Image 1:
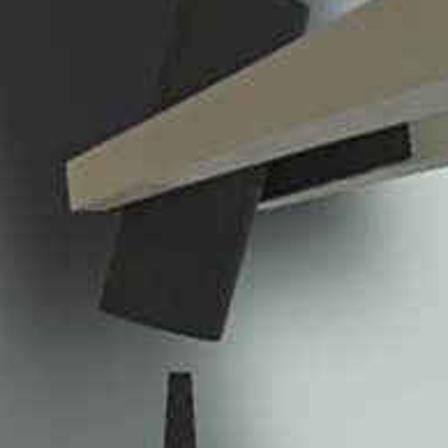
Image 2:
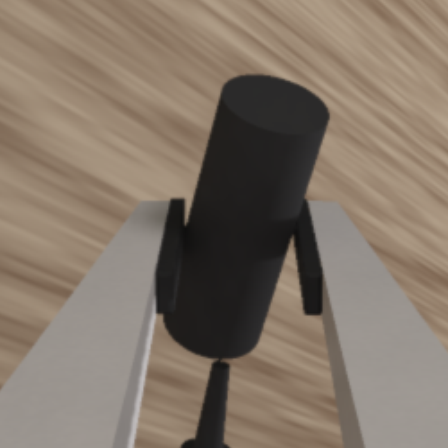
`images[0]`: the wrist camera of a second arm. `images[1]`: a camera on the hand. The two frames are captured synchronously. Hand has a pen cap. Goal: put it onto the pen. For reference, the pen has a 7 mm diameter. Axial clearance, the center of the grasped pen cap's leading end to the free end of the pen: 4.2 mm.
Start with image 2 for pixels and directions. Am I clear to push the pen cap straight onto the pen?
No. Tilt the pen cap's back end 5.9° to the left and 18.0° further from the camera, pivoting on its leading end. Move the pen cap 1.8 mm to the right and 0.7 mm nearer to the camera. Then push it straight on.
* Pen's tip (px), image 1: (180, 373)
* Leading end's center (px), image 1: (159, 326)
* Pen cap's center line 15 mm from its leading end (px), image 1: (202, 162)
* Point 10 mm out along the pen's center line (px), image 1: (180, 263)
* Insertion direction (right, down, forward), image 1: [0.00, 1.00, -0.10]
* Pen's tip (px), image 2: (221, 364)
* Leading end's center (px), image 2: (211, 325)
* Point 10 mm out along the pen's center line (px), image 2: (234, 281)
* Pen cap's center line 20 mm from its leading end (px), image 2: (252, 183)
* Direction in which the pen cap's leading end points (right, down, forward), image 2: [-0.22, 0.86, 0.45]
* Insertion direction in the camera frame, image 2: [-0.15, 0.98, 0.16]
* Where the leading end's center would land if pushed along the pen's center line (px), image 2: (205, 359)
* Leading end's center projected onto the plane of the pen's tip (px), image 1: (159, 372)
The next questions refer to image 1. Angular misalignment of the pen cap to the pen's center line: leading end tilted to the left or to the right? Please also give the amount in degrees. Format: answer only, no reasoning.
14.9° left
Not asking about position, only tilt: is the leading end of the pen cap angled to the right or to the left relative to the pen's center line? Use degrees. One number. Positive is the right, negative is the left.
-14.9
